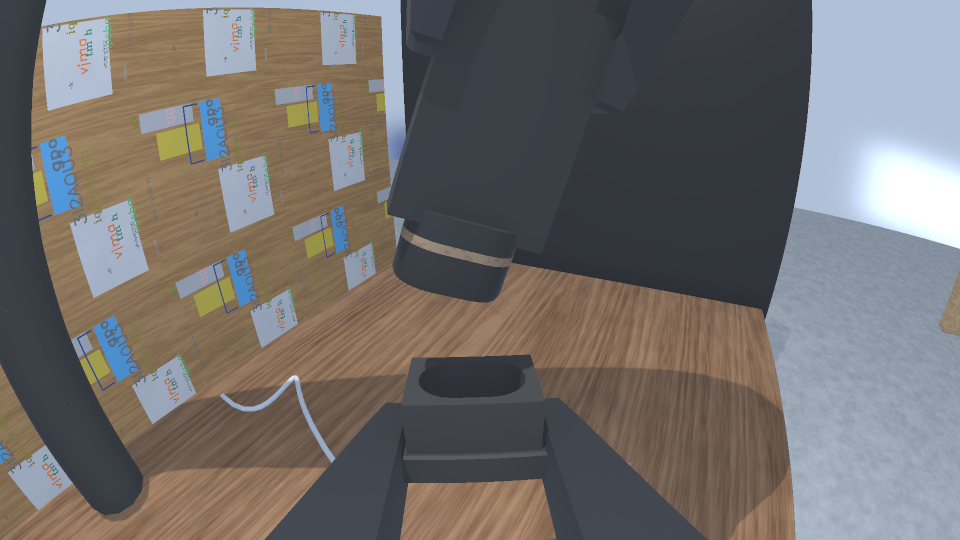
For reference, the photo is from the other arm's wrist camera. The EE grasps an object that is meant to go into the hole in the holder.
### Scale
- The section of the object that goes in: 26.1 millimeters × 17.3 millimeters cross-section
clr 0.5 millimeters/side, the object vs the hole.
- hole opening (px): (472,378)
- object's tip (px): (445,282)
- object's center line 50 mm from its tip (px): (513,72)
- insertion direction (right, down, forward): [0.01, 0.96, 0.27]
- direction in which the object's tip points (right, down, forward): [-0.31, 0.91, 0.27]
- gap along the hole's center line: 25.3 mm
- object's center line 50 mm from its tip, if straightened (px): (439,63)
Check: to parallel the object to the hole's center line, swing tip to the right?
yes
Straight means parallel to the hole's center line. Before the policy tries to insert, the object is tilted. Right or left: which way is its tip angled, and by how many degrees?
Left, 18 degrees
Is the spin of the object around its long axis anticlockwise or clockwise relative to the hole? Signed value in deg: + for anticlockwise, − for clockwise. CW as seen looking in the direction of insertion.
11
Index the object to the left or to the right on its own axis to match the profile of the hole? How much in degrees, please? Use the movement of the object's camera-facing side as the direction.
left, 11 degrees
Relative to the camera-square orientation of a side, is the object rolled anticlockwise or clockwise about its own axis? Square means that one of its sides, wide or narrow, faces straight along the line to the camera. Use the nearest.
anticlockwise
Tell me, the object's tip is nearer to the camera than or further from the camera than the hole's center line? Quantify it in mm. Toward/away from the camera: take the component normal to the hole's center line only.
further, 0.6 mm
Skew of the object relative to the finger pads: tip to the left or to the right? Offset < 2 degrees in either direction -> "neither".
neither
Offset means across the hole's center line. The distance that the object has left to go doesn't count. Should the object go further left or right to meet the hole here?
right
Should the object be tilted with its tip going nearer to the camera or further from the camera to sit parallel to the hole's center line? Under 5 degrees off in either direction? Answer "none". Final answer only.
none
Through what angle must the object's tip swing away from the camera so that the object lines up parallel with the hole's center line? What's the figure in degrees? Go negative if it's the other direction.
-3
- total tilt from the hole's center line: 19 degrees
